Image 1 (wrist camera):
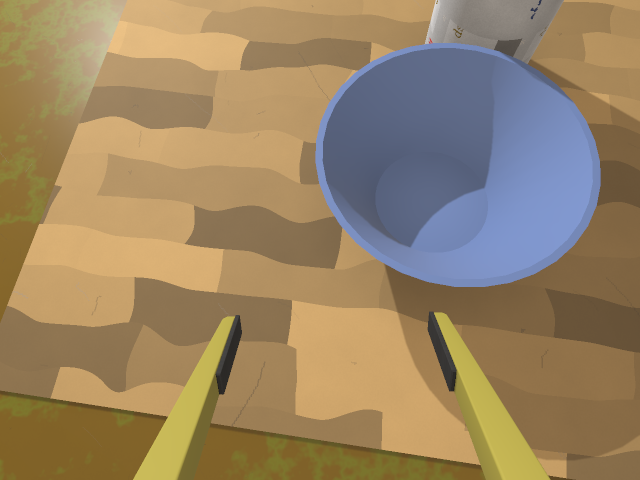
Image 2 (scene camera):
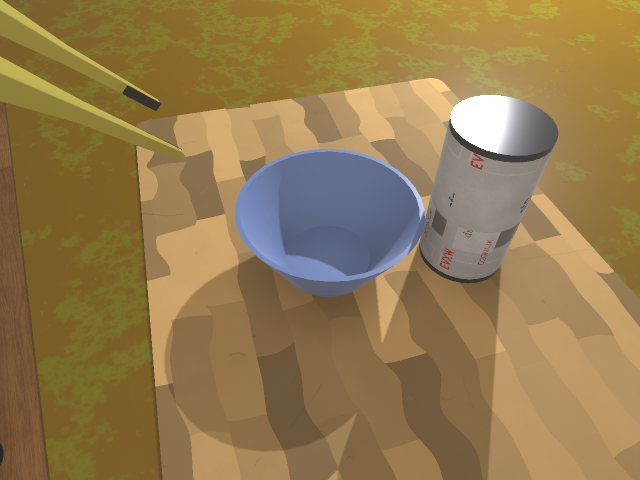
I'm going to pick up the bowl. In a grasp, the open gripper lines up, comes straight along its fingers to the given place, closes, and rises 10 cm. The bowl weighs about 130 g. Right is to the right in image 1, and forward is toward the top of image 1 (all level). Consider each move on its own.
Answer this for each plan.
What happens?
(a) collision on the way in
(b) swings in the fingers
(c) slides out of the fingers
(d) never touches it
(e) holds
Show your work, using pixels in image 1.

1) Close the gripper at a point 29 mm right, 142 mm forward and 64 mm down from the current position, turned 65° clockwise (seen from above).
Open fingertips: [362, 47] and [410, 119]
Their height above the table: 46 mm
Way in: clear.
The fingers overlap it by 19 mm from their tips.
Width at the pads: 9 mm
Once gripped, the pads press on it about 25° from head-on.
Weight: about 130 g
Center of mass: [439, 182]
That's more twist than the pads can resist.
Answer: b

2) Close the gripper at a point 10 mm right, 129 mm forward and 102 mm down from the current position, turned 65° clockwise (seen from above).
Open fingertips: [329, 108] and [369, 176]
Their height above the table: 9 mm
Way in: a finger hits the bowl at [341, 175].
Answer: a
